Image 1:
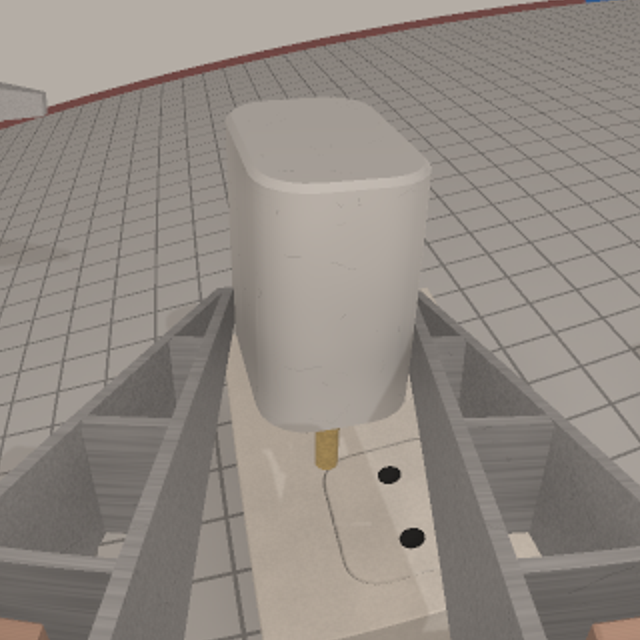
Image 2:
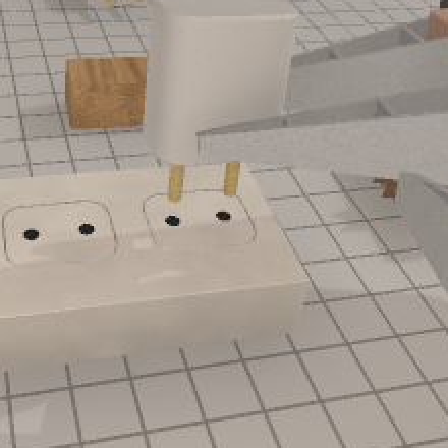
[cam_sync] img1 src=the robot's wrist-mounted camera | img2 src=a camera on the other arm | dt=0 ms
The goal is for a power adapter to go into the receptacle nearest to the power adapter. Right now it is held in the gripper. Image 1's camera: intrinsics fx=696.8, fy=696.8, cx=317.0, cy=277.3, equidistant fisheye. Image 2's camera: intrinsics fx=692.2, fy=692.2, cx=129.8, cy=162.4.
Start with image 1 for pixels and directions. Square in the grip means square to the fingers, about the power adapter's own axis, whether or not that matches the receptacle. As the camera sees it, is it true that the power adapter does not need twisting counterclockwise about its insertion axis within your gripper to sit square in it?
Yes

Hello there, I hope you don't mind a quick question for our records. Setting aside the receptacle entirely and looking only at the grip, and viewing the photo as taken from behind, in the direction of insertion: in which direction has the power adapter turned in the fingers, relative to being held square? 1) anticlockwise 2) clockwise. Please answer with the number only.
1

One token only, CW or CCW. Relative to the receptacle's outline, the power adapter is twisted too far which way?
CCW

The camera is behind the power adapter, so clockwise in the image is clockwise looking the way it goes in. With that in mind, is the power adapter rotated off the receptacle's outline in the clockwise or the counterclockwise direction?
It's rotated off in the counterclockwise direction.

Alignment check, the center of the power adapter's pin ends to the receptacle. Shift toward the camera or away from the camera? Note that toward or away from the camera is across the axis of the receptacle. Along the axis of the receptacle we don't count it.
Toward

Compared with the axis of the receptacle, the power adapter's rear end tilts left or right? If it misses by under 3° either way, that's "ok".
Right

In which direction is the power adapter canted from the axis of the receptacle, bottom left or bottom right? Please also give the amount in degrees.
11° left

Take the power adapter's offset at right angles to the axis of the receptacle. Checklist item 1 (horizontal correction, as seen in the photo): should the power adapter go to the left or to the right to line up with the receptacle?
Right

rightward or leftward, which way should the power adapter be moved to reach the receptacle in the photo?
rightward

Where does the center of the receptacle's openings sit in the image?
(400, 505)

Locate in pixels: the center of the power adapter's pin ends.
(313, 430)

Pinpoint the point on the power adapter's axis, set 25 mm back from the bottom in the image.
(315, 329)

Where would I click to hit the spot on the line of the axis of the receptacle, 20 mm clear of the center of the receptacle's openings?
(391, 442)

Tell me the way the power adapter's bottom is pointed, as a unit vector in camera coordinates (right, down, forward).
[-0.02, 0.85, 0.52]

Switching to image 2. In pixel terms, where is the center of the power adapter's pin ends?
(202, 196)

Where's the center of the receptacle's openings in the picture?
(198, 218)

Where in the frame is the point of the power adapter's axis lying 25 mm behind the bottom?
(210, 125)

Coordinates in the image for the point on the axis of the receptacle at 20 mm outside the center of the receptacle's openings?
(205, 174)

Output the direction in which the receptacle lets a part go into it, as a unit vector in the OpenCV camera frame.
[-0.07, 0.79, 0.61]

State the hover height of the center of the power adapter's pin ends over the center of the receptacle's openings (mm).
23.0

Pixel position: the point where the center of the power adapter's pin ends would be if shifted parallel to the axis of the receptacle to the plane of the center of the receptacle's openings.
(193, 248)

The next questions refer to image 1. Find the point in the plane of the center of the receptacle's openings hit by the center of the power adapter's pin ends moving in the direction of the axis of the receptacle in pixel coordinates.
(331, 502)

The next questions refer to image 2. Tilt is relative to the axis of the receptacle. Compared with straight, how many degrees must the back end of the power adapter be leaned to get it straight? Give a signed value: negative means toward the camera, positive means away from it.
-11°

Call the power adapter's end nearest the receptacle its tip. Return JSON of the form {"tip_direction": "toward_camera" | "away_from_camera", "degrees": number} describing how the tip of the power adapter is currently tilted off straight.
{"tip_direction": "toward_camera", "degrees": 11}

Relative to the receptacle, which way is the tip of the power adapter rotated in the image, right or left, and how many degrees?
Right, 2 degrees

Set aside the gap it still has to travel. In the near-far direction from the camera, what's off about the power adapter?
It's too near the camera.

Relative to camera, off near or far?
Near
